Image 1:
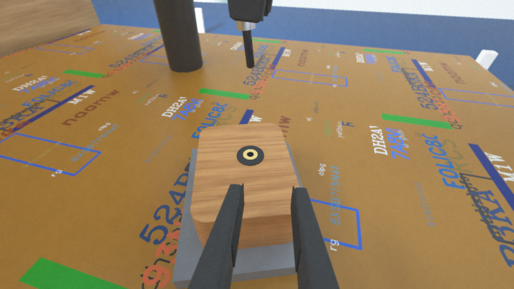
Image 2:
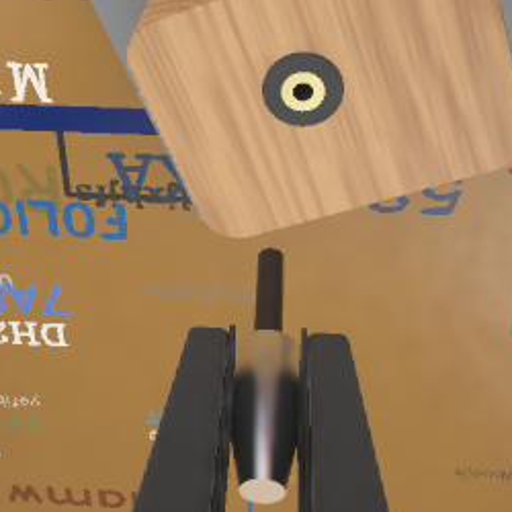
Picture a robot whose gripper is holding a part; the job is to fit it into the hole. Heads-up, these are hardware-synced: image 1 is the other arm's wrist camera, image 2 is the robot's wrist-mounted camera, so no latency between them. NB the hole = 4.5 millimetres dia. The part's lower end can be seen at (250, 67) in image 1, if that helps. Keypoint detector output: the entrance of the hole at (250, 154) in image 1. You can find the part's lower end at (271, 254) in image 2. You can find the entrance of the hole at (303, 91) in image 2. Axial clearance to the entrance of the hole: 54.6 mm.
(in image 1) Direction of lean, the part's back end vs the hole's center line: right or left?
Left

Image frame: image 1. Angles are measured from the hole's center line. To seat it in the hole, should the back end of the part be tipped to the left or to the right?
right

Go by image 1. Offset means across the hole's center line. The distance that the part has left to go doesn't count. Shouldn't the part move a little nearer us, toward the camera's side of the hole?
Yes

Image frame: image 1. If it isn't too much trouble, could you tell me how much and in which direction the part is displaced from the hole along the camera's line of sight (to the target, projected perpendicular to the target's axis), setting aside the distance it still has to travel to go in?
5.7 mm away from the camera

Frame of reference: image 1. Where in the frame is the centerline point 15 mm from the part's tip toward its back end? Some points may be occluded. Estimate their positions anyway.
(247, 35)

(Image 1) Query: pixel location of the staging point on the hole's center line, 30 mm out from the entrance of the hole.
(249, 115)

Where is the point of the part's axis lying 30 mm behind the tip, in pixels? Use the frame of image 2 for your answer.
(264, 428)

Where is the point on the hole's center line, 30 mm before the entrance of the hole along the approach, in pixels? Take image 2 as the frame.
(305, 166)

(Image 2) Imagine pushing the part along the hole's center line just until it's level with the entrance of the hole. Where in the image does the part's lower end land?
(275, 94)

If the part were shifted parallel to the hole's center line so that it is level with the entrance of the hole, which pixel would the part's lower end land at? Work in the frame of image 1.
(251, 148)

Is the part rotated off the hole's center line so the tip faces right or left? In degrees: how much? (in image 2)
Right, 1°

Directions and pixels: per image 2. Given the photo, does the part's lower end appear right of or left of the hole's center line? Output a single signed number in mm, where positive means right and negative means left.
-5.8

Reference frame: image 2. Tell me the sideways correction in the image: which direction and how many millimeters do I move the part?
Right, 5.8 mm
